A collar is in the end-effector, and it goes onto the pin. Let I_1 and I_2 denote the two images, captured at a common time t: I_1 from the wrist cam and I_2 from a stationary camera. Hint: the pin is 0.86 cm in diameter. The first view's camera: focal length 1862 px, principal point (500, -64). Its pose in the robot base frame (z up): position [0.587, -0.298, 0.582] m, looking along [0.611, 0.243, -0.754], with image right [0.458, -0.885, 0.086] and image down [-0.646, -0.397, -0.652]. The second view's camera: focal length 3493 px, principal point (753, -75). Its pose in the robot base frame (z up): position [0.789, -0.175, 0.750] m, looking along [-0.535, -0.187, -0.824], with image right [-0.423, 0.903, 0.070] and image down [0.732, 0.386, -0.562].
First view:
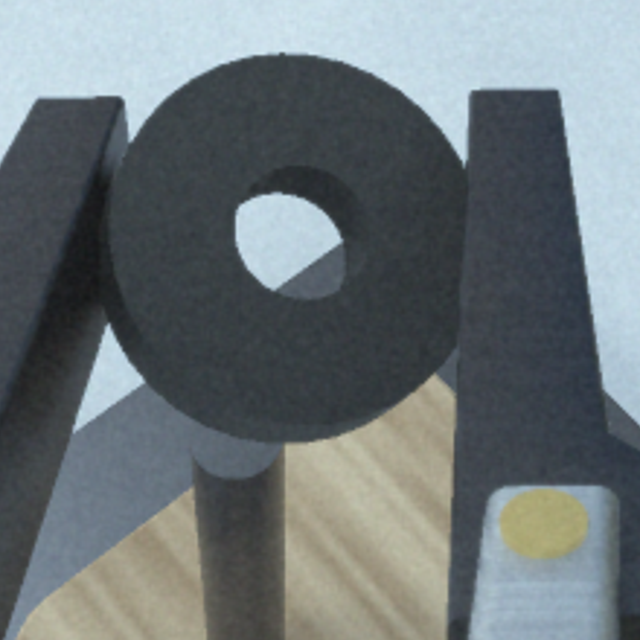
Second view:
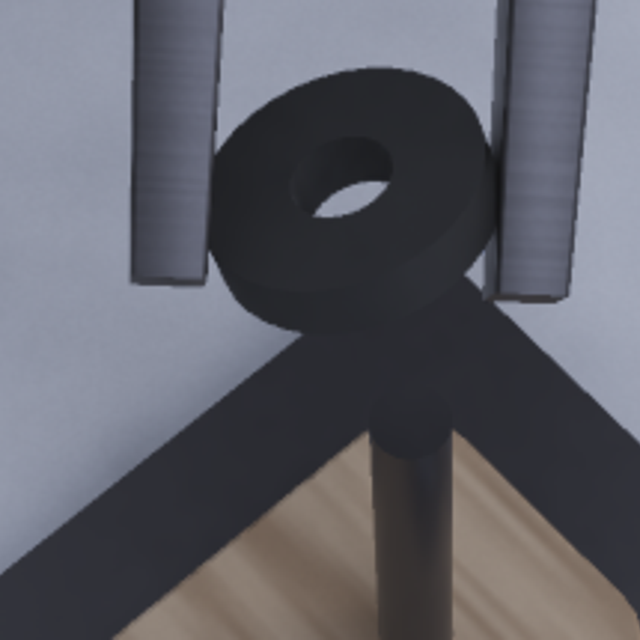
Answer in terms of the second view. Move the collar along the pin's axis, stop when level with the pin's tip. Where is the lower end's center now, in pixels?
(368, 394)
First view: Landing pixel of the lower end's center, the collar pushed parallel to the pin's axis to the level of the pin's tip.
(282, 468)
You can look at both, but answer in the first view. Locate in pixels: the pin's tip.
(236, 434)
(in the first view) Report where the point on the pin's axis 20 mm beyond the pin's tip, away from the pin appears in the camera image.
(231, 324)
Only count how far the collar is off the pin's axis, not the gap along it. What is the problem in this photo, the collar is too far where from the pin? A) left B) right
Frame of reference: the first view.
B
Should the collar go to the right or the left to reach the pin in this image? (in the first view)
The left
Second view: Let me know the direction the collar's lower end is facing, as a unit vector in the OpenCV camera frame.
[0.20, 0.71, 0.68]
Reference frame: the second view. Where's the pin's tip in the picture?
(410, 421)
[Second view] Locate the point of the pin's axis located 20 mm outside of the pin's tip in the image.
(408, 330)
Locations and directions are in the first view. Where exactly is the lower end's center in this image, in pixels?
(281, 257)
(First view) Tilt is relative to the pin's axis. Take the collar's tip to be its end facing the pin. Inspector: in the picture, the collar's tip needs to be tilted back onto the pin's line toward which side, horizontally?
Right
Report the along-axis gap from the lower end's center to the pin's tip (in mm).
36 mm
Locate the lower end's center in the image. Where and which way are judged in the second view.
(360, 221)
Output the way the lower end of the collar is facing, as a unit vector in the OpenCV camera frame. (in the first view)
[-0.34, 0.44, 0.83]
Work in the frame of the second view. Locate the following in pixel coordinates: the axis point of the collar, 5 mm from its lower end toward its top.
(345, 186)
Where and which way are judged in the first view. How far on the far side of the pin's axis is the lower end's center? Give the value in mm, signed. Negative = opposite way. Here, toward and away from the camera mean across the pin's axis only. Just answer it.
-4
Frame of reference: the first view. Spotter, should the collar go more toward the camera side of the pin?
No
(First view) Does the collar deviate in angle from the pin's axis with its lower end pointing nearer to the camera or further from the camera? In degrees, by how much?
further, 14°
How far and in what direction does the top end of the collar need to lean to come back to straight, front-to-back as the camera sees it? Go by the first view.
14° away from the camera
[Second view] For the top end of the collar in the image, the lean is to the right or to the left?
left
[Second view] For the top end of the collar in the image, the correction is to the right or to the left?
right
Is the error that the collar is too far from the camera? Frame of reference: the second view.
Yes
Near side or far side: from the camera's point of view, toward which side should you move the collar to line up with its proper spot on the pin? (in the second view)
Near side
